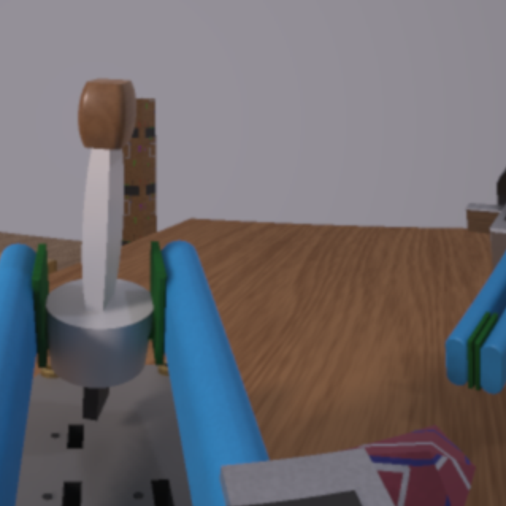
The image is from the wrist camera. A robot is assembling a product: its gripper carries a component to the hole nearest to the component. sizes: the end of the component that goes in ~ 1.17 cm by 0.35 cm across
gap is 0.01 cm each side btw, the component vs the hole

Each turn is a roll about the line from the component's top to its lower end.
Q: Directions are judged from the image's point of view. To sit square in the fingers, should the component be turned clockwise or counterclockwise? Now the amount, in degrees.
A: 14.4° counterclockwise

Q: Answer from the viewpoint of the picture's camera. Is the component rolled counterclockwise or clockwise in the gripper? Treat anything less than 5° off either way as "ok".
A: Clockwise

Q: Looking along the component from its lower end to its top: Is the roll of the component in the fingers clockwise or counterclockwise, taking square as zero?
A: Counterclockwise

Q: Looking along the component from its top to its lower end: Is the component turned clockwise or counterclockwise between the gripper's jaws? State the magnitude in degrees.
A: 14.4° clockwise
